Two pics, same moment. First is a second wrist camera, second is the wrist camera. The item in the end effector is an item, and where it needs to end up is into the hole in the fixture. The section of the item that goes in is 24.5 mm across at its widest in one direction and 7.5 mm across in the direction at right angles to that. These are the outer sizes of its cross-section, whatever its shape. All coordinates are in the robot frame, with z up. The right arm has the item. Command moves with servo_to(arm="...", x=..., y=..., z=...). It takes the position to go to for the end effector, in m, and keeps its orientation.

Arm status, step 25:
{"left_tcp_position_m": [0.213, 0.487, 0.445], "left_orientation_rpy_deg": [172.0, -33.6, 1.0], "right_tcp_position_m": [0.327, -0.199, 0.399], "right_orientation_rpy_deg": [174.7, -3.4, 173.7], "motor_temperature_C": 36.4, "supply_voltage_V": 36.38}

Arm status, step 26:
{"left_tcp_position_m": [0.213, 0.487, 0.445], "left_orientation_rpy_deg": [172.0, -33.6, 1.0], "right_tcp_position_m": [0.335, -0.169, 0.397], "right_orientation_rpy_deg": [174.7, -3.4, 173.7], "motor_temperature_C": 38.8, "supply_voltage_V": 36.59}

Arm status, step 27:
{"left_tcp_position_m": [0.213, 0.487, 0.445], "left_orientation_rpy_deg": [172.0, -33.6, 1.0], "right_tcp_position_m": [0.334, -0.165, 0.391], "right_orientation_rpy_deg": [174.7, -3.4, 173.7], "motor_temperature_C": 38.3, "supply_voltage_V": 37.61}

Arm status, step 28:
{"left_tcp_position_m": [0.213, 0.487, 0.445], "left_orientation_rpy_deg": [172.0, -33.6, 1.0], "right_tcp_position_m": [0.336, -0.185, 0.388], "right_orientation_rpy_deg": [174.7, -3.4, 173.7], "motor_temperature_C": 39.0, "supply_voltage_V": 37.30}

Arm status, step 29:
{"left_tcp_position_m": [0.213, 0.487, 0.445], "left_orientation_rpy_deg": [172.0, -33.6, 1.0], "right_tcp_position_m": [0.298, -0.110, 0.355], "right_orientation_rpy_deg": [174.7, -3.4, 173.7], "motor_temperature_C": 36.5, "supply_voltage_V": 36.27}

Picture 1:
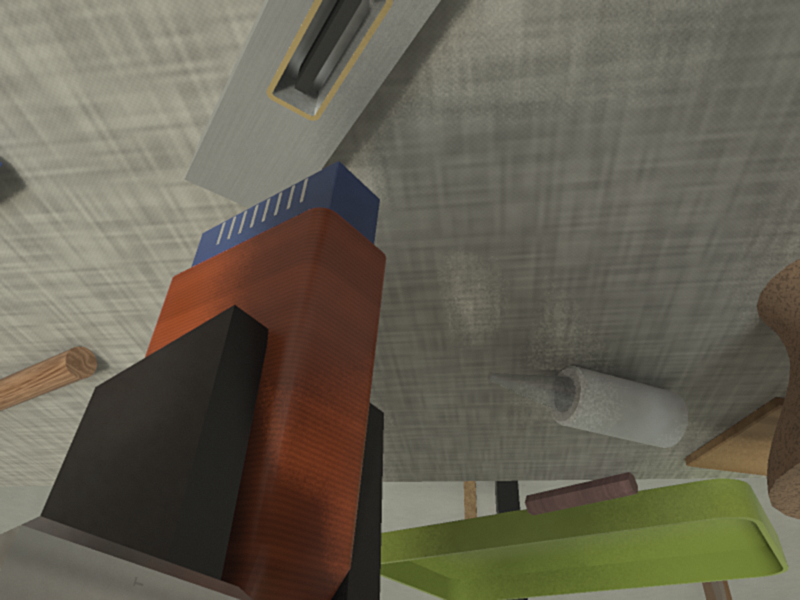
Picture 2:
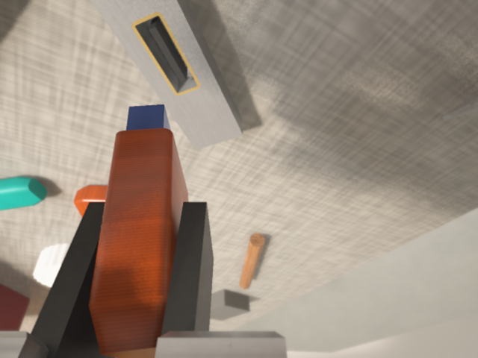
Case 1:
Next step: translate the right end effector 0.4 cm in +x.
servo_to(arm="right", x=0.302, y=-0.110, z=0.355)
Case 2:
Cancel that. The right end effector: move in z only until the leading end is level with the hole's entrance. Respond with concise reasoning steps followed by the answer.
Now at [0.298, -0.110, 0.355]
Move by [0.000, 0.000, -0.037]
x: 0.298 + 0.000 = 0.298
y: -0.110 + 0.000 = -0.110
z: 0.355 - 0.037 = 0.318
=> servo_to(arm="right", x=0.298, y=-0.110, z=0.318)
